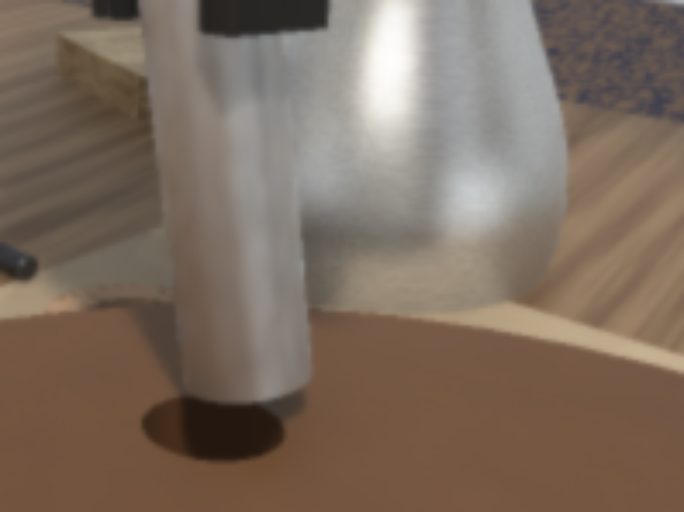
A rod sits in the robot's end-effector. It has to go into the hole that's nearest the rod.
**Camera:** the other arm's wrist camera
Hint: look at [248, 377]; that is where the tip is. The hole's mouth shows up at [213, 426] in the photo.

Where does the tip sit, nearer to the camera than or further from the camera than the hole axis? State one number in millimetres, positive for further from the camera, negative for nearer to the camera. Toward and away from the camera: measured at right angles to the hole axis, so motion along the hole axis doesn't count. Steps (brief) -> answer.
Tip at [248, 377], hole at [213, 426]
Gap along the axis ≈ 6.6 mm
Pushed straight in, it lands at [245, 408]
Its miss has a component of 20.7 px further from the camera
Scale that way ≈ 2.42 px/mm
Offset = 20.7 / 2.42 = 8.6 mm
Answer: 8.6

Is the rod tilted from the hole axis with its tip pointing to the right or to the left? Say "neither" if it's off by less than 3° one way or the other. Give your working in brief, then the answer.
Tip at [248, 377]
50 mm back along its center line: [221, 111]
If it were straight, that would be at [271, 115]
The difference has a component of 51.1 px to the left
At about 5.78 px/mm, that's 51.1 / 5.78 = 8.8 mm
Its tail end leans asin(8.8 / 50) = 10° that way, so its tip points to the right
Answer: Right

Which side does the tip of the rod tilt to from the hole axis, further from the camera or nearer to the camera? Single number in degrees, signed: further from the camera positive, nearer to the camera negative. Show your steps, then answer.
If it were straight, the rod would be seen about 65° from end-on
It's seen about 68° from end-on
Its tail end leans 68 - 65 = 3° further from the camera, so its tip points nearer to the camera
Answer: -3
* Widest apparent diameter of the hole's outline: 143 px
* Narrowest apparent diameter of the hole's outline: 66 px
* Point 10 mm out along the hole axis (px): [217, 377]
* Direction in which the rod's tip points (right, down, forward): [0.10, 0.92, 0.38]
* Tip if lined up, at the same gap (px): [216, 394]
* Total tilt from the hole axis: 11°
